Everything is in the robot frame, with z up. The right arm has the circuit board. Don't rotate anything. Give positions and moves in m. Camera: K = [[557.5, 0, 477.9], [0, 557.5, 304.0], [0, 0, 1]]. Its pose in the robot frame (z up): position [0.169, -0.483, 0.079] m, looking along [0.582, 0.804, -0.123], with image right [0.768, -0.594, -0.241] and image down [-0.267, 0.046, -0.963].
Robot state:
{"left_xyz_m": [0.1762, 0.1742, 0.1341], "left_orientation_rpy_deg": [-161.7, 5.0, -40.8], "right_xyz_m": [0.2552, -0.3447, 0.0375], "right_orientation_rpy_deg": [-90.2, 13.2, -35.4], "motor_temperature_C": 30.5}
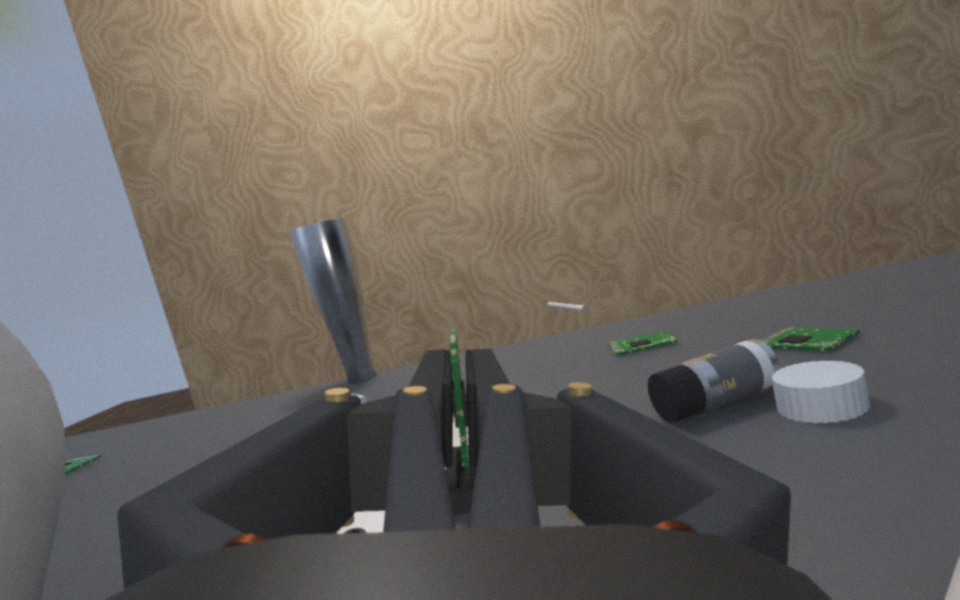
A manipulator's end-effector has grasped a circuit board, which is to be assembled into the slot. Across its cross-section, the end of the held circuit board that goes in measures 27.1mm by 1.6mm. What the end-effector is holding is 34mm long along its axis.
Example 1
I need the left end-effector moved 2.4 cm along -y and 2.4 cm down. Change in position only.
[0.0000, -0.0240, -0.0240]
